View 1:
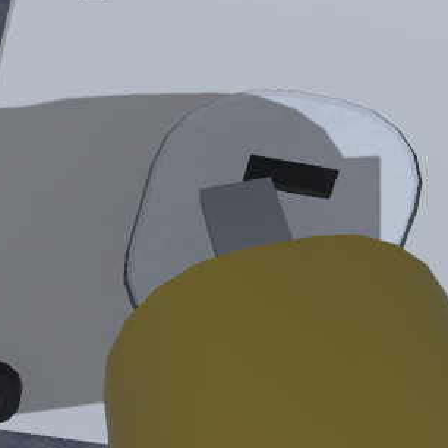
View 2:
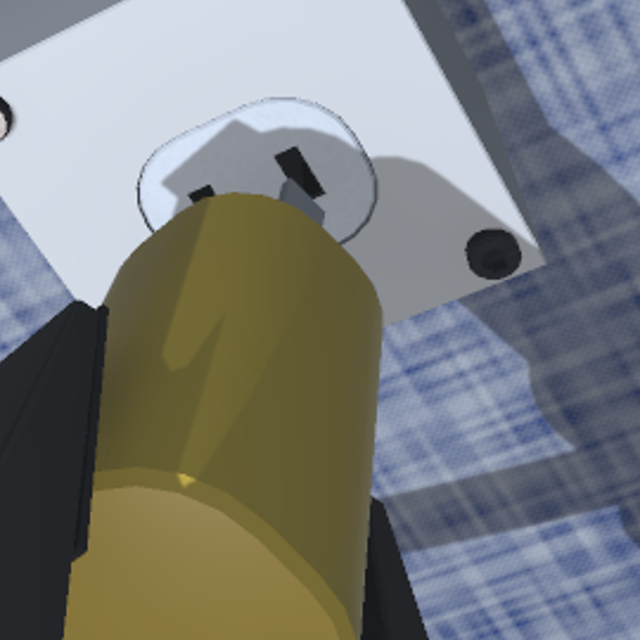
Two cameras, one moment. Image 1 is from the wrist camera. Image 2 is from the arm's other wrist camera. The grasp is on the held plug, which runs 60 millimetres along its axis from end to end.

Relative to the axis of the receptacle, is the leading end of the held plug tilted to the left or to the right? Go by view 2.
right
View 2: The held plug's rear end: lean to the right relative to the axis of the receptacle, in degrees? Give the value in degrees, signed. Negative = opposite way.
-8
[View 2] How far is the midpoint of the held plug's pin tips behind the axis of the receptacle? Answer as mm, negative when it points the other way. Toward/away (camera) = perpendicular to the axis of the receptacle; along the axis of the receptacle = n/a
3
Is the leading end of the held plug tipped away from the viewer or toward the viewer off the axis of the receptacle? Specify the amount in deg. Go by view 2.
away, 5°
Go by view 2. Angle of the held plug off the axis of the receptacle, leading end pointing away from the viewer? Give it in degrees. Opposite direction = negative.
5
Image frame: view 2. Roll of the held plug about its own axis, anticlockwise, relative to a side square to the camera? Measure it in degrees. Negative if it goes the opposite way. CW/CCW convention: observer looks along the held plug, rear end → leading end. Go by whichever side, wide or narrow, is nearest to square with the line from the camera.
-32
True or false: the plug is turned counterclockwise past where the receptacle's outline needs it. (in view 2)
True
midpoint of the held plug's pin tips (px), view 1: (238, 246)
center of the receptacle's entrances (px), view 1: (272, 232)
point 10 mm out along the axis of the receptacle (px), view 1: (276, 308)
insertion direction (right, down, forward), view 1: [-0.10, -0.44, 0.89]
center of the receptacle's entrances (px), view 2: (256, 193)
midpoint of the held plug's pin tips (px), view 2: (268, 224)
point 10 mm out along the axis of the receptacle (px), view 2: (255, 242)
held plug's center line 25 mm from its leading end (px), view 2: (234, 349)
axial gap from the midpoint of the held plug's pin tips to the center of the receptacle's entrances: 3 mm
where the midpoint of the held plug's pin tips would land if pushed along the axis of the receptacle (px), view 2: (268, 212)
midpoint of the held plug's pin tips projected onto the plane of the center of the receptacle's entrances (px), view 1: (237, 227)
